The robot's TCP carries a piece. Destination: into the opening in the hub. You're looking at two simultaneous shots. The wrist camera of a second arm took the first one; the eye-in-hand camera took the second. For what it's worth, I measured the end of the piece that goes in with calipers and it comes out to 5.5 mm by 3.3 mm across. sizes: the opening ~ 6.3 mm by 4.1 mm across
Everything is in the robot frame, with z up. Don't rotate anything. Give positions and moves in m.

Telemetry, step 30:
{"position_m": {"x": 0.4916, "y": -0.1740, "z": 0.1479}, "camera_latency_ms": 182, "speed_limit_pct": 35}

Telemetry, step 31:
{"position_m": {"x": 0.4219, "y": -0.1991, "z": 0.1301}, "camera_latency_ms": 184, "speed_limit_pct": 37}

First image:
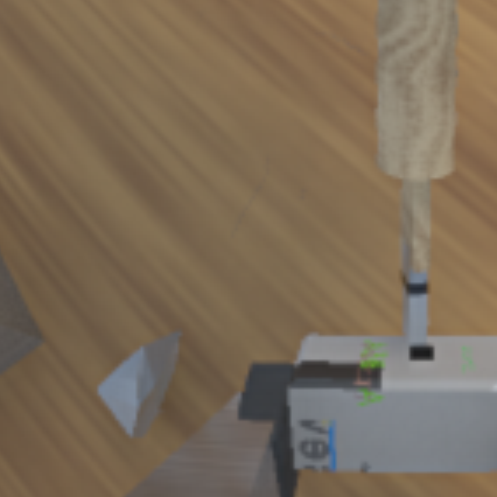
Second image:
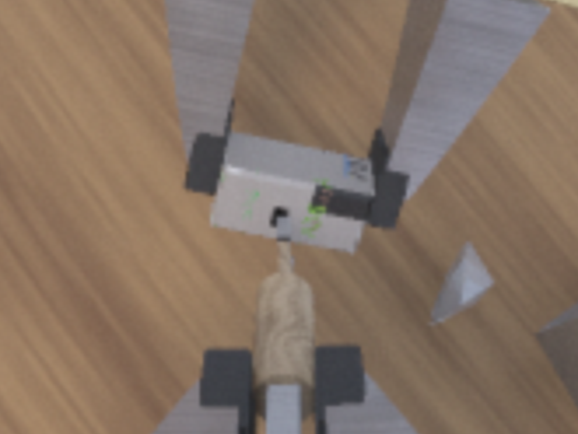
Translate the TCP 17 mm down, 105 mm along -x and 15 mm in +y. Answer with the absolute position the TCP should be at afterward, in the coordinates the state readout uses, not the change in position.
{"x": 0.3169, "y": -0.1841, "z": 0.1131}
